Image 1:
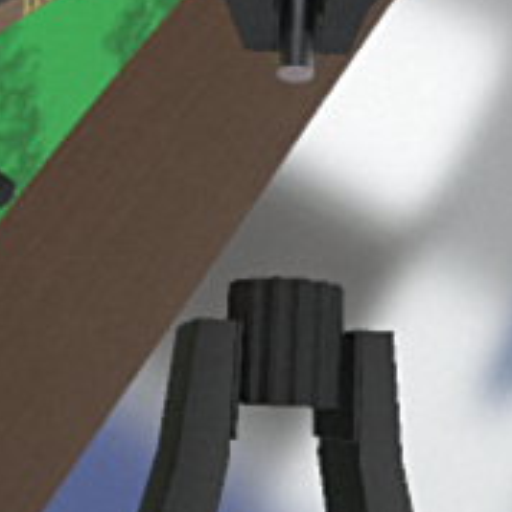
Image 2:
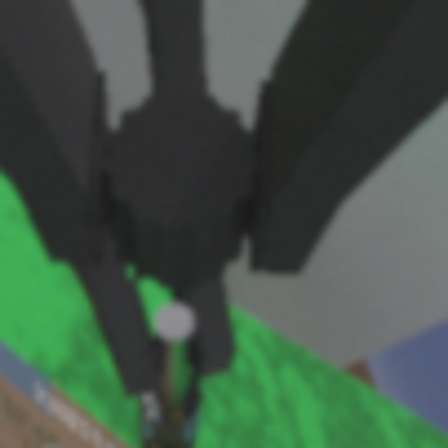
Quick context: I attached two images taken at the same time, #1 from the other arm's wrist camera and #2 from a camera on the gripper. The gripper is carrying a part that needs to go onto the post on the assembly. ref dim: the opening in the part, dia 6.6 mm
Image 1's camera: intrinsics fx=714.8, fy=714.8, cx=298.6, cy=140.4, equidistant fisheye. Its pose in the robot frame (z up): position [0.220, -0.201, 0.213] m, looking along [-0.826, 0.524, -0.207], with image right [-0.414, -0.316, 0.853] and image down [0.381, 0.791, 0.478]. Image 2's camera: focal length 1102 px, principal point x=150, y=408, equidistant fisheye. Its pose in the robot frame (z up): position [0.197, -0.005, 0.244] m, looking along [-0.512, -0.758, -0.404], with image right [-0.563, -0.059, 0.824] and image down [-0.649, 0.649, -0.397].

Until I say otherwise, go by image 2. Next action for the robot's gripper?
It's lined up and straight, so guide it straight on.
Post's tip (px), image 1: x=295, y=74
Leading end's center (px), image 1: x=286, y=286
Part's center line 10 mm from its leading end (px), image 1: x=283, y=350
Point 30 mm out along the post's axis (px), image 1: x=288, y=246
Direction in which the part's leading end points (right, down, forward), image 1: [0.04, -0.93, 0.36]
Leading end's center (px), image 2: x=178, y=225
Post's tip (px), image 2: x=174, y=321
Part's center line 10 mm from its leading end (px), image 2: x=179, y=190
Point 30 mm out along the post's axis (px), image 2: x=177, y=245
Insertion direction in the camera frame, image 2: [0.00, 0.26, 0.97]
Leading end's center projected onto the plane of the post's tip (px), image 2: x=173, y=321
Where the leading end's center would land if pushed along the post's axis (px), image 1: x=295, y=74
